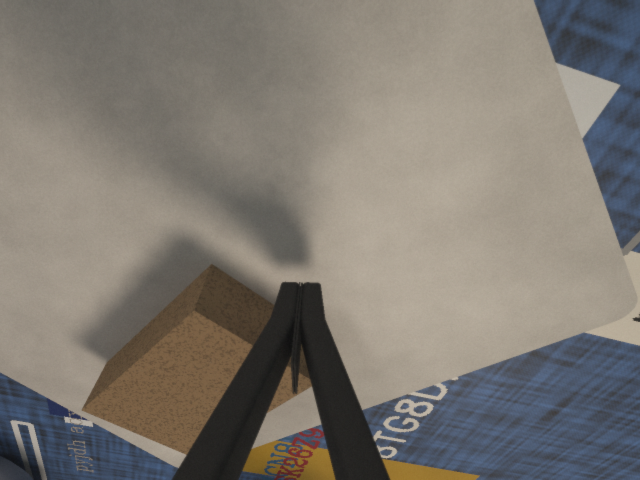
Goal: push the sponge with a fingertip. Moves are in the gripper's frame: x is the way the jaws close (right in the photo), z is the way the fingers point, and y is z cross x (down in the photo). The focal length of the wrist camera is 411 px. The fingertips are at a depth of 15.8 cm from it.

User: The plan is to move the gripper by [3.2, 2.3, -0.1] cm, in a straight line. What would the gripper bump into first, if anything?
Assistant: Nothing

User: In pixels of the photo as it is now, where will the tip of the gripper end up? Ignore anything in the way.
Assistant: [378, 341]

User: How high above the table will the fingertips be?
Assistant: 1.6 cm

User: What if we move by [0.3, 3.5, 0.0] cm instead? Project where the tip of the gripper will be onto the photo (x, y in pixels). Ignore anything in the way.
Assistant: [310, 355]

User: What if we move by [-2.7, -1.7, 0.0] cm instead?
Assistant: [226, 261]

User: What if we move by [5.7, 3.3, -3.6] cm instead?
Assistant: [455, 436]
